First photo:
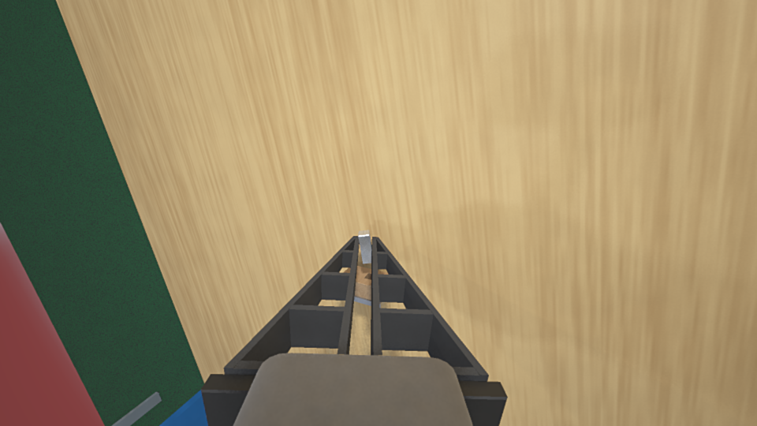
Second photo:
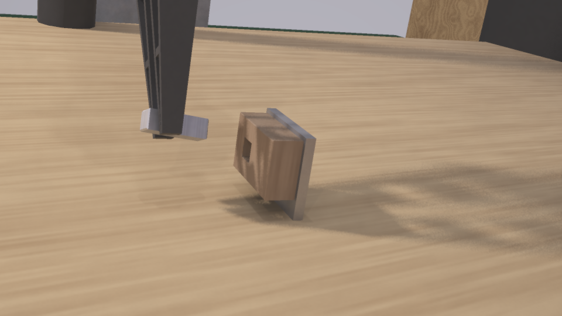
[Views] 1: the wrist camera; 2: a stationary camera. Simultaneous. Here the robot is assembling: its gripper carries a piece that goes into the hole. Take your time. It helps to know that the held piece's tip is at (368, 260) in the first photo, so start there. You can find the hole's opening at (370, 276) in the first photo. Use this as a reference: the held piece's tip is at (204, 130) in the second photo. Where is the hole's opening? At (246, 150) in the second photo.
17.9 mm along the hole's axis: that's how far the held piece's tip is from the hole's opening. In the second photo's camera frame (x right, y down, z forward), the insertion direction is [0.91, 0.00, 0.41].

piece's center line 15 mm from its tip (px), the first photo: (365, 243)
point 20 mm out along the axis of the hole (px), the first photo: (370, 253)
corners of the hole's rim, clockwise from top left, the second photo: (244, 136), (251, 143), (248, 163), (241, 156)
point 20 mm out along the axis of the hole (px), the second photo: (197, 149)
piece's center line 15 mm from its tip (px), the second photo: (167, 123)
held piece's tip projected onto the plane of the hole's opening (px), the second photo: (247, 131)
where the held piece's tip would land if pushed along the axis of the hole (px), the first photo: (368, 281)

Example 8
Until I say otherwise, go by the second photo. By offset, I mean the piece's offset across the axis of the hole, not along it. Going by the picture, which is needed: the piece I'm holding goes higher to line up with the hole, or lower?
lower

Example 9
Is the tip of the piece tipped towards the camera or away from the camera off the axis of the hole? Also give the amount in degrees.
7° away

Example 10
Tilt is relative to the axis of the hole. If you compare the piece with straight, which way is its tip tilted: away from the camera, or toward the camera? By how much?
Away from the camera, 7 degrees

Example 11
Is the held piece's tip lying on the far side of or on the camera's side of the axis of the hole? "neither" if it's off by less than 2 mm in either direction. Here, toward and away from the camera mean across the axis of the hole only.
neither

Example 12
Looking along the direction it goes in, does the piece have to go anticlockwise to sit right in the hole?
No

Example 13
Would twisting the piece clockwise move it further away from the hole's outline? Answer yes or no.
No

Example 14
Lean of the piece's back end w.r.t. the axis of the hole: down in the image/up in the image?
up

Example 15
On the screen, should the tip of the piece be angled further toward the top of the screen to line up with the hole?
Yes

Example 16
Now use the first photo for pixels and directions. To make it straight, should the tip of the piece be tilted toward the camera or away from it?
The tip should be tilted 7° toward the camera.

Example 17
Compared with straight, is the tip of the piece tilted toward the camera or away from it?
The tip is tilted 7° away from the camera.
